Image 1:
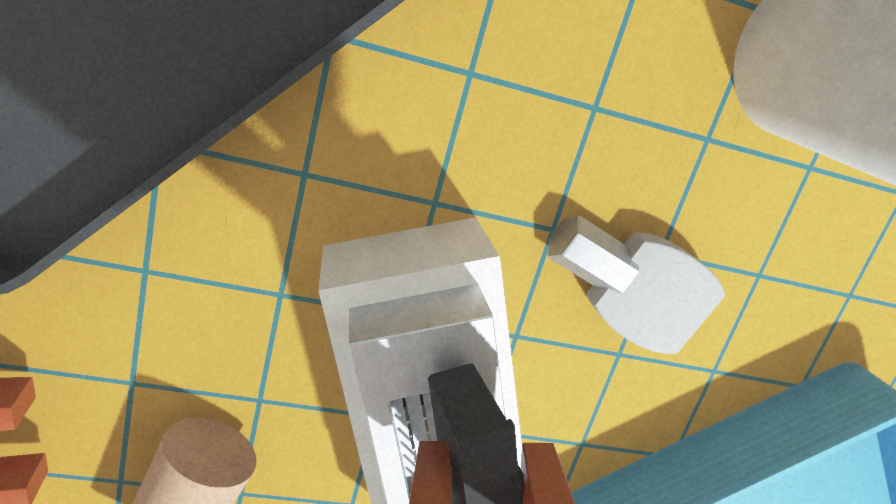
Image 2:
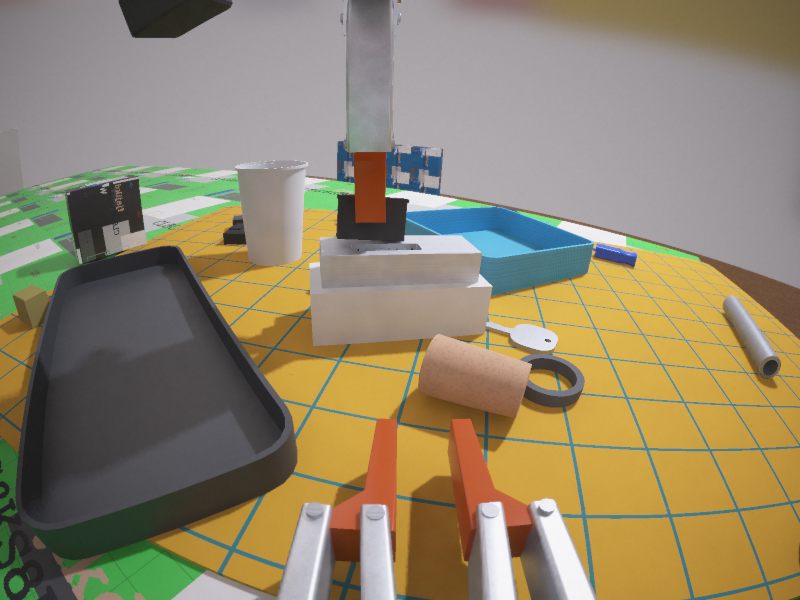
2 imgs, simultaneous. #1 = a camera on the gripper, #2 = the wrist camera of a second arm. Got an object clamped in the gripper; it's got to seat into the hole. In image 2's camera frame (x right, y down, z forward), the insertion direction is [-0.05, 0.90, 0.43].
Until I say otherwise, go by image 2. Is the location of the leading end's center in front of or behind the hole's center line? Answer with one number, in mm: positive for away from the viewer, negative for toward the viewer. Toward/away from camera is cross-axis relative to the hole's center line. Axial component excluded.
7.7
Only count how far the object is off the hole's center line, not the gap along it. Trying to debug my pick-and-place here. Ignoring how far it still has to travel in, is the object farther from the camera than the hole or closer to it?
Farther
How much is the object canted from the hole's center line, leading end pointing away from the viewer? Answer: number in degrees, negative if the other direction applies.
-9
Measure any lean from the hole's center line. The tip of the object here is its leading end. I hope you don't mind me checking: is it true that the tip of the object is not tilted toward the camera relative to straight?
No
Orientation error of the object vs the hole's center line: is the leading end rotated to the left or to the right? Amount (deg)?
2° left
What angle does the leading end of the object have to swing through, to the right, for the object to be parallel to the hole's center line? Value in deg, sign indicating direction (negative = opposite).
2
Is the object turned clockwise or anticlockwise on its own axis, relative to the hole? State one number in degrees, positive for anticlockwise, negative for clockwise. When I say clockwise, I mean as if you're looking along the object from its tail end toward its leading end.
-1
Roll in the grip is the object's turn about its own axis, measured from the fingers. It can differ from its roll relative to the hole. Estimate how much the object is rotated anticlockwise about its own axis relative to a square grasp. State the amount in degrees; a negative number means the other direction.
7
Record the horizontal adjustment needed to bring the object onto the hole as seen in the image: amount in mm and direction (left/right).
9.1 mm right
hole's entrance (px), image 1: (424, 459)
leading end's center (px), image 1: (458, 431)
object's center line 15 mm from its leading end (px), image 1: (480, 476)
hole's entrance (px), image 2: (386, 247)
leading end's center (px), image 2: (369, 238)
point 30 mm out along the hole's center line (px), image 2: (388, 191)
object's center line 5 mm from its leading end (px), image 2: (370, 229)
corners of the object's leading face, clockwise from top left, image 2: (335, 236), (400, 238), (404, 241), (337, 239)
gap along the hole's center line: 1.9 mm
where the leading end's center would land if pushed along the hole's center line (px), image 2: (369, 242)
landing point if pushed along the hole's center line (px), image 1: (457, 426)
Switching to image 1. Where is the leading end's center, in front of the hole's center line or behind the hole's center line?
in front
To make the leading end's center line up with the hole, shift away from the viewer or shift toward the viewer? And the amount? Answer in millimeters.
7.4 mm away
